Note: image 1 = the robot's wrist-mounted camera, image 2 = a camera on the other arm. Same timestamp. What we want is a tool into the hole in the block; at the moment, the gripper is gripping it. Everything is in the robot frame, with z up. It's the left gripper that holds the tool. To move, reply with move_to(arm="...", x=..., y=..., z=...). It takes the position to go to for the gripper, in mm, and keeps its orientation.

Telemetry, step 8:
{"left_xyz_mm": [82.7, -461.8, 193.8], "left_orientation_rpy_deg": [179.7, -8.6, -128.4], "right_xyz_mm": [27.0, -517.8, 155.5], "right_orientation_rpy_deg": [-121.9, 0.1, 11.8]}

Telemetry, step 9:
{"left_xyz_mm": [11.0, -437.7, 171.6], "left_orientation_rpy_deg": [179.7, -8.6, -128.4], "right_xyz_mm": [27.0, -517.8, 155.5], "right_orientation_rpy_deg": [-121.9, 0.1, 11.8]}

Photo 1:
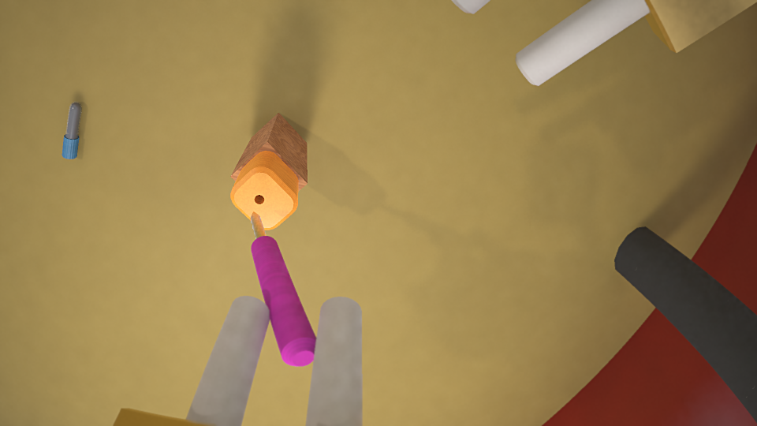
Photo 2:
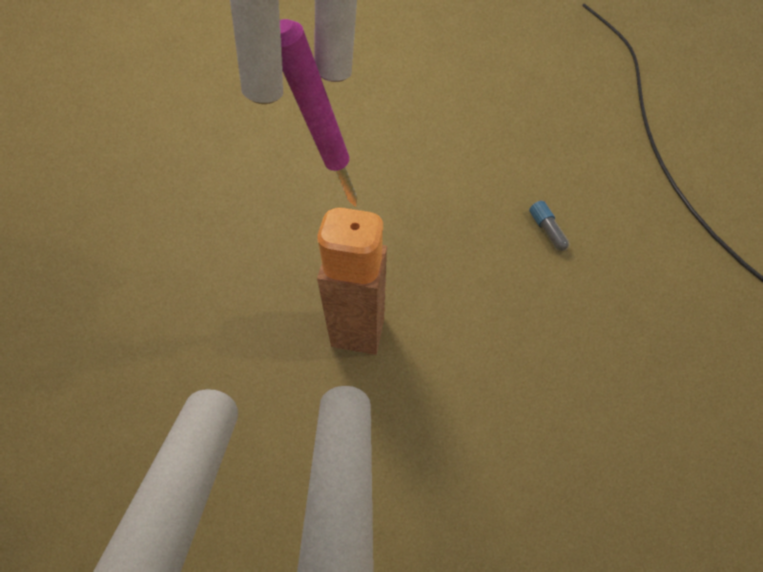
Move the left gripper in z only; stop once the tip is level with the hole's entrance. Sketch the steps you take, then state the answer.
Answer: Now at [11.0, -437.7, 171.6]
Move by [0.0, 0.0, -11.5]
x: 11.0 + 0.0 = 11.0
y: -437.7 + 0.0 = -437.7
z: 171.6 - 11.5 = 160.1
=> move_to(arm="left", x=11.0, y=-437.7, z=160.1)

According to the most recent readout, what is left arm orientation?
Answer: [179.7, -8.6, -128.4]

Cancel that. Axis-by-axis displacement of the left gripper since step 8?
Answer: [-71.7, 24.1, -22.2]
